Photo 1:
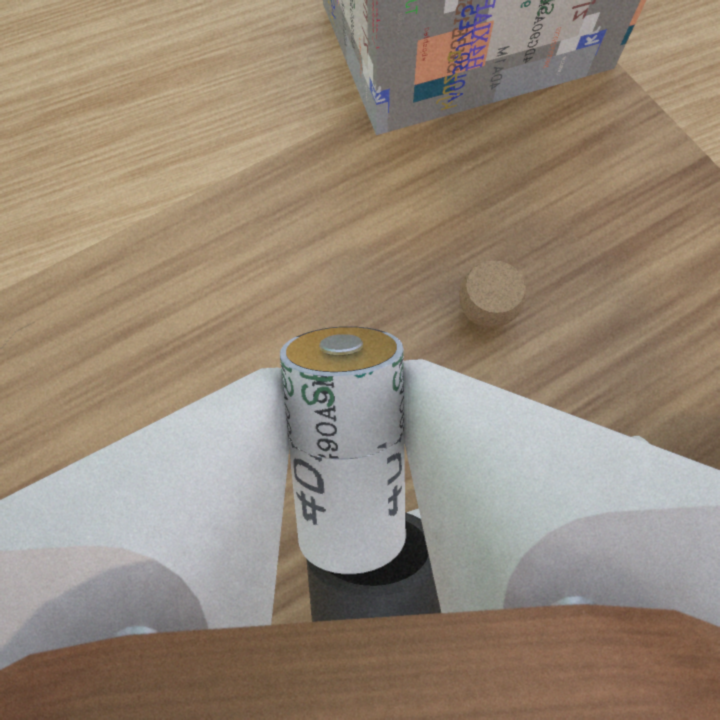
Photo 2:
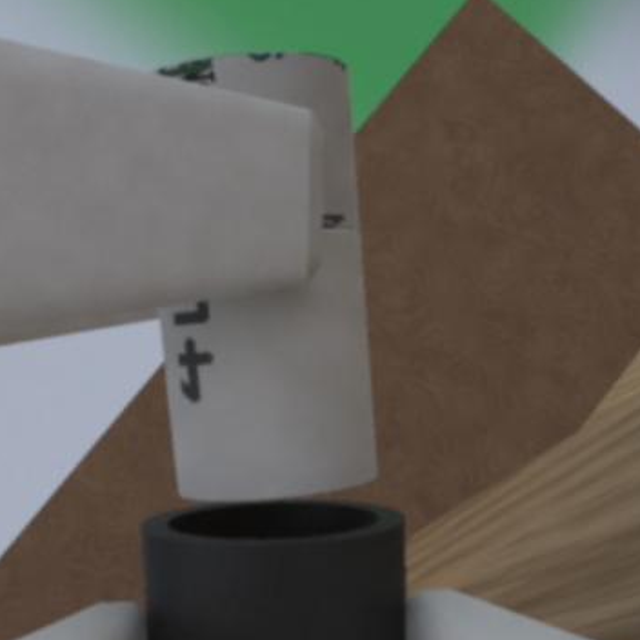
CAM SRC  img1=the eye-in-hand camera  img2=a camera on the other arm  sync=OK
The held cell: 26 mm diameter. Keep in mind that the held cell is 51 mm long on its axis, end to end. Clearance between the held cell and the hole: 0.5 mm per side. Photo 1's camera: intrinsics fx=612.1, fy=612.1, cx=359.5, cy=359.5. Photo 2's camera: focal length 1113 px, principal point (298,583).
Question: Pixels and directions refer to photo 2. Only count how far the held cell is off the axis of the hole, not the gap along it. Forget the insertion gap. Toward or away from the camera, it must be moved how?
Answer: Toward the camera

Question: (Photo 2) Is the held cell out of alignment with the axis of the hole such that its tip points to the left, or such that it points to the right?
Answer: Right

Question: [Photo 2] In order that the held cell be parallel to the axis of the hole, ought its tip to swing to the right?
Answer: No

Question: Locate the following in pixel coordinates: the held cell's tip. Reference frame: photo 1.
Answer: (352,536)

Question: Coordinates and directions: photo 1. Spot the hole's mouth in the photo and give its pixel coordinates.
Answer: (374,547)

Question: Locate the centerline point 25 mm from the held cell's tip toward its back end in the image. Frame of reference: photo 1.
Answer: (347,448)

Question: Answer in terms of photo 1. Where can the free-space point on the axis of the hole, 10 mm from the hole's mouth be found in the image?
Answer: (372,512)

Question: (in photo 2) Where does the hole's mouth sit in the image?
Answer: (273,519)

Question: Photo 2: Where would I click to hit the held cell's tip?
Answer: (278,486)

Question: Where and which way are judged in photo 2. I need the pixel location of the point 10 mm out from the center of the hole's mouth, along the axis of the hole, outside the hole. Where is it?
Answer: (270,440)

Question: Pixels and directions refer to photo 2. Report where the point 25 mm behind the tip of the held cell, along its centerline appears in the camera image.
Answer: (260,289)

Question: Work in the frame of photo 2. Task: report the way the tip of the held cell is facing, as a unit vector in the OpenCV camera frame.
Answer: [0.09, 0.97, 0.22]

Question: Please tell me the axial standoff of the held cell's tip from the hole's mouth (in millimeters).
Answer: 3.5

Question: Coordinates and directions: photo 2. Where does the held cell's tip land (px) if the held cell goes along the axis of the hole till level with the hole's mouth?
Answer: (279,512)

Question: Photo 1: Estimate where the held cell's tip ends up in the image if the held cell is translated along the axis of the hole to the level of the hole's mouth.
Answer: (352,547)
